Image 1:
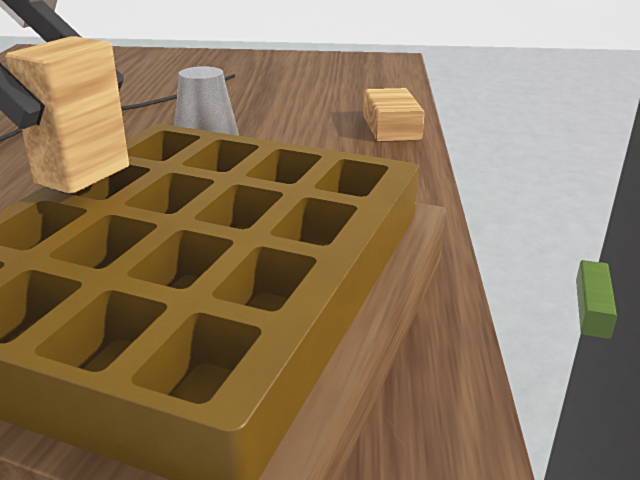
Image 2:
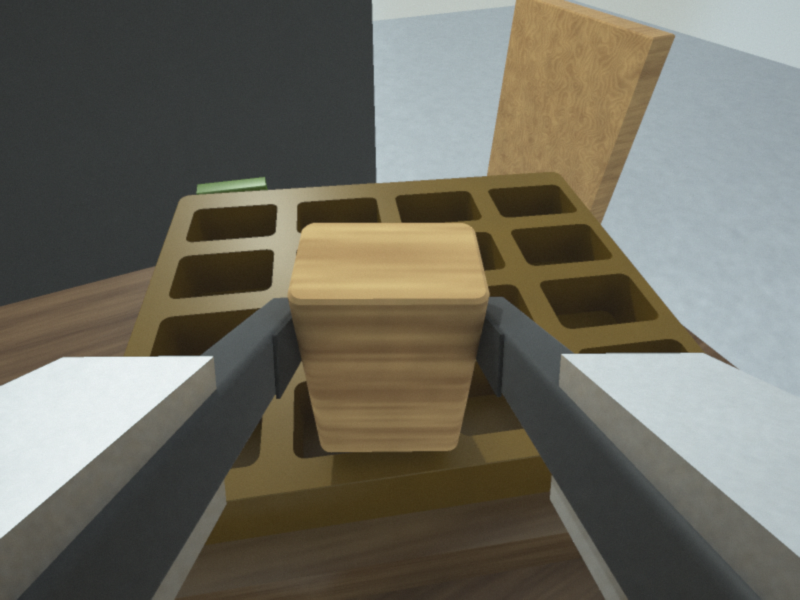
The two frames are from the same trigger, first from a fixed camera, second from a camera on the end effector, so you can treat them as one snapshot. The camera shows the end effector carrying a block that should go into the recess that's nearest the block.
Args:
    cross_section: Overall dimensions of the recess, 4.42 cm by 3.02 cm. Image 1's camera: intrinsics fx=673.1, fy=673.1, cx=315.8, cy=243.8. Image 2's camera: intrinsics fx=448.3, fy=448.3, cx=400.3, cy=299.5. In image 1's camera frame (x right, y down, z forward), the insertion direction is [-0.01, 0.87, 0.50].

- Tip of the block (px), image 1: (83, 174)
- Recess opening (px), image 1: (106, 179)
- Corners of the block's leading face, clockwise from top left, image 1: (33, 182), (93, 156), (129, 165), (71, 194)
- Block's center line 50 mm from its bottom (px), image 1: (65, 80)
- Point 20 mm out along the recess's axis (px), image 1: (100, 144)
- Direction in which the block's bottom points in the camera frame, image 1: [-0.01, 0.87, 0.50]
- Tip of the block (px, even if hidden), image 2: (389, 411)
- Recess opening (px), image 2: (357, 410)
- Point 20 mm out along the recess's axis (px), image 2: (354, 376)
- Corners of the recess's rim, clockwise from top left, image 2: (294, 382), (412, 368), (428, 441), (292, 460)
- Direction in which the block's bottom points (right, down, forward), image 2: [-0.02, 0.71, 0.70]
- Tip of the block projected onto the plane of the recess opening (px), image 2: (389, 421)
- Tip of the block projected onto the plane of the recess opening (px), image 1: (85, 185)
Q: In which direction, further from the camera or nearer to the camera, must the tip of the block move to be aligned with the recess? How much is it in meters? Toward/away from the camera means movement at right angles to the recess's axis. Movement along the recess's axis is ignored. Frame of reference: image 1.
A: Further, 0.0037 m
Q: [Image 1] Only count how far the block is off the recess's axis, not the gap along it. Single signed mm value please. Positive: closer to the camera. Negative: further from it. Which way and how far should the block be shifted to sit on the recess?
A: -3.7
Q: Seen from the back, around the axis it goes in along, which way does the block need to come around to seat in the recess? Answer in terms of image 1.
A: Counterclockwise
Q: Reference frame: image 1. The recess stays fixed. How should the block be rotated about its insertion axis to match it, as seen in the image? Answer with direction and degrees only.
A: counterclockwise 8 degrees
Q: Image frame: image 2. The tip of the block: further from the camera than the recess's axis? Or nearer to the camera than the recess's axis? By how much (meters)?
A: Nearer, 0.0052 m
